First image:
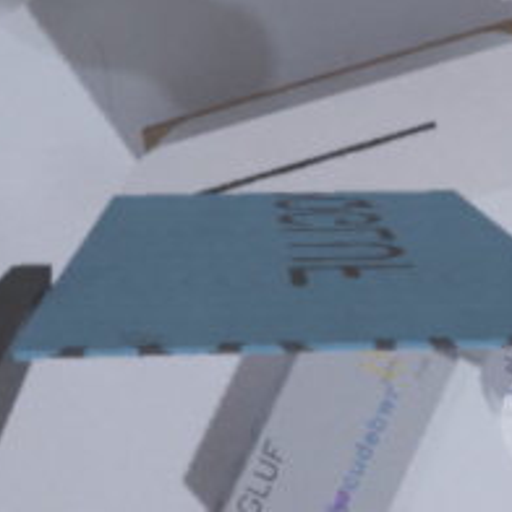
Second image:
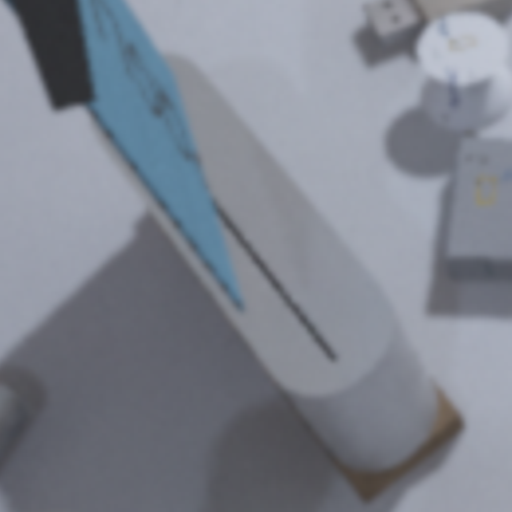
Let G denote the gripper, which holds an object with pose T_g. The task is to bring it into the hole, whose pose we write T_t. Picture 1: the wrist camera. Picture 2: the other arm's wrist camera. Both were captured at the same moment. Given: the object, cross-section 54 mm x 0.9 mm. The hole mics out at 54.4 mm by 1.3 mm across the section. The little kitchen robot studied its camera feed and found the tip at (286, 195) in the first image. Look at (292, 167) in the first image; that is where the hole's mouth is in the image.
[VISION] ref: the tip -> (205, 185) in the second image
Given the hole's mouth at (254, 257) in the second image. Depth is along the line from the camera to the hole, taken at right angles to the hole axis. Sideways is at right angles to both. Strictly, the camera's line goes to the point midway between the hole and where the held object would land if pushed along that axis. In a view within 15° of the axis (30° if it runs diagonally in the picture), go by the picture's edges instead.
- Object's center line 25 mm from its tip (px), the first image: (294, 222)
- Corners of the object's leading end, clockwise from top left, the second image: (171, 81), (175, 79), (244, 304), (239, 307)
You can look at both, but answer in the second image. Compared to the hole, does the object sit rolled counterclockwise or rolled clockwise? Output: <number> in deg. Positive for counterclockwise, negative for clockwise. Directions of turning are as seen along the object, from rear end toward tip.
-16
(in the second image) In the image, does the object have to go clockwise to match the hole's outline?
No.
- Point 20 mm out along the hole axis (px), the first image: (288, 186)
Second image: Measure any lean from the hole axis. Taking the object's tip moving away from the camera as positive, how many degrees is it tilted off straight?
-5°
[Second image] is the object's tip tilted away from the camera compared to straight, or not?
no
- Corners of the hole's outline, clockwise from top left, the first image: (153, 205), (428, 122), (430, 129), (155, 212)
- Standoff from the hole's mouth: 29 mm
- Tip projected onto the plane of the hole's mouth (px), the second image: (253, 257)
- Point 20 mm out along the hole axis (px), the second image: (221, 208)
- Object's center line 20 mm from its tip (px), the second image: (159, 120)
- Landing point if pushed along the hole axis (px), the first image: (292, 166)
